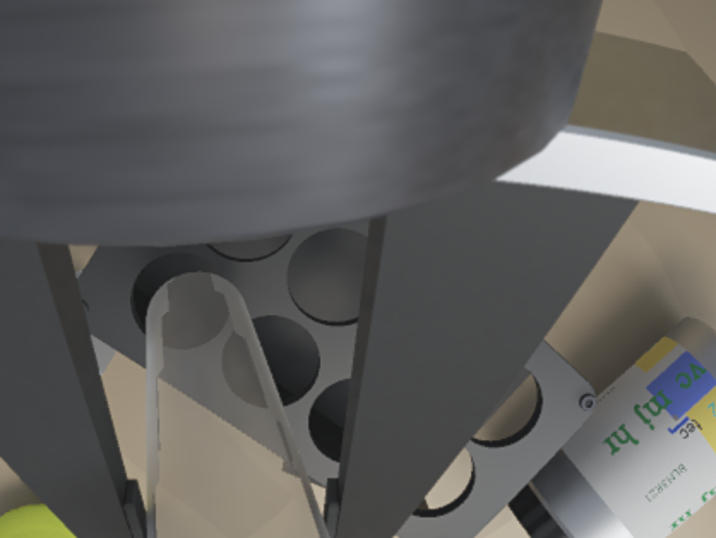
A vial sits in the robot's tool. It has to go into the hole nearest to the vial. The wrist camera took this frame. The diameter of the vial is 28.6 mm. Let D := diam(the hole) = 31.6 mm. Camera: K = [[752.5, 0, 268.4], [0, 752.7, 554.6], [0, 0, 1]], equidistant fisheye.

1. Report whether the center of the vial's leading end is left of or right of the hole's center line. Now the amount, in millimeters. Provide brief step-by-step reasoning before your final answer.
Tip at (197, 318), hole at (180, 301)
Gap along the axis ≈ 21.7 mm
Pushed straight in, it lands at (203, 301)
Its miss has a component of 22.8 px right
Scale that way ≈ 3.21 px/mm
Offset = 22.8 / 3.21 = 7.1 mm
Answer: right, 7.1 mm
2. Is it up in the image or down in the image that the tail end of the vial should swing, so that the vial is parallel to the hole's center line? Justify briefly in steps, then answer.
Tip at (197, 318)
50 mm back along its center line: (209, 391)
If it were straight, that would be at (177, 375)
The difference has a component of 16.8 px down in the image
At about 4.19 px/mm, that's 16.8 / 4.19 = 4.0 mm
Its tail end leans asin(4.0 / 50) = 5° that way, so its tip points up in the image
Answer: up
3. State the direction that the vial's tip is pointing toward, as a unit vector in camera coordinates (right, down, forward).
[-0.14, -0.60, 0.79]
